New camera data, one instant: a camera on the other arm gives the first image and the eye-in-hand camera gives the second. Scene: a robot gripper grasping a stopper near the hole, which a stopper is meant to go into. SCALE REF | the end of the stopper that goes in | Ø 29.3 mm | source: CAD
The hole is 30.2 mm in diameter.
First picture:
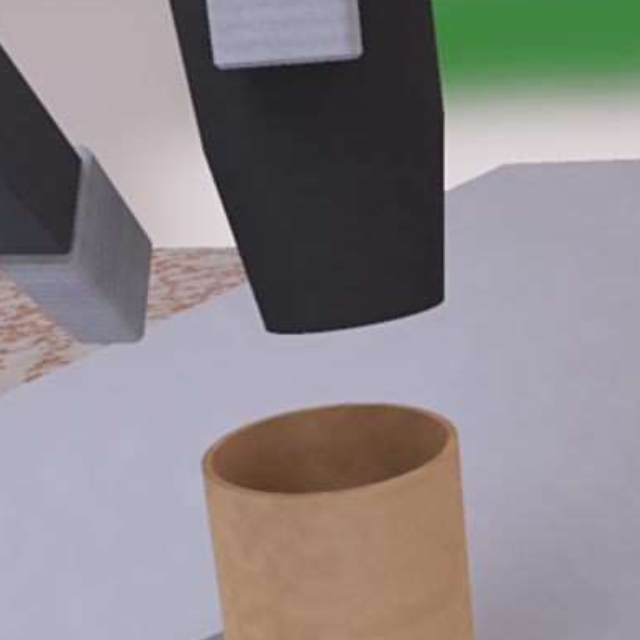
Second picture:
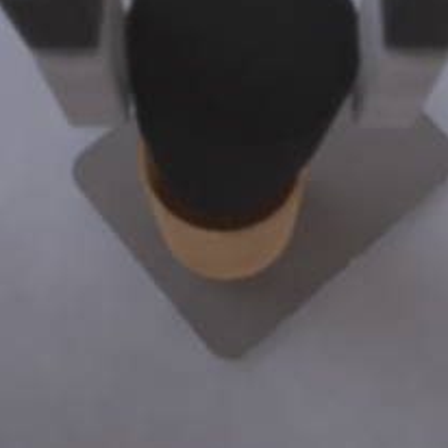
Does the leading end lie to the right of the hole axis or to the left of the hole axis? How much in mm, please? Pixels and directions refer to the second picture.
Right, 0.2 mm
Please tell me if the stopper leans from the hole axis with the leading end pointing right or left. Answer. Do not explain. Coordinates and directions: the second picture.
Left
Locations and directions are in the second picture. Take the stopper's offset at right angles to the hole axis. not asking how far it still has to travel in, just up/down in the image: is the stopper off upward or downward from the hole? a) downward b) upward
a
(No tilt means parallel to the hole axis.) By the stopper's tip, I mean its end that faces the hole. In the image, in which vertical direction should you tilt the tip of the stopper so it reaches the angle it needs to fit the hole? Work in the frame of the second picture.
Up
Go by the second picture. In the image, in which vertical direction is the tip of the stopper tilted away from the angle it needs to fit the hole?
Down
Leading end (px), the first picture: (355, 313)
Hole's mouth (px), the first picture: (330, 445)
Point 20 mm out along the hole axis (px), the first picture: (314, 292)
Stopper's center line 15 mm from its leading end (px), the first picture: (335, 193)
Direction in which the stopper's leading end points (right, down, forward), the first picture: [0.15, 0.98, 0.15]
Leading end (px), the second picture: (222, 153)
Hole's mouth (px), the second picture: (223, 153)
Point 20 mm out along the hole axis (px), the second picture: (221, 121)
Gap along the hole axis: 17.0 mm
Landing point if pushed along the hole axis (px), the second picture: (224, 177)
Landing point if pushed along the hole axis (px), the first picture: (367, 442)
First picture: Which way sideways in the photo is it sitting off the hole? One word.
right
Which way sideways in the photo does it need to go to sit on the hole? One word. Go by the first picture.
left
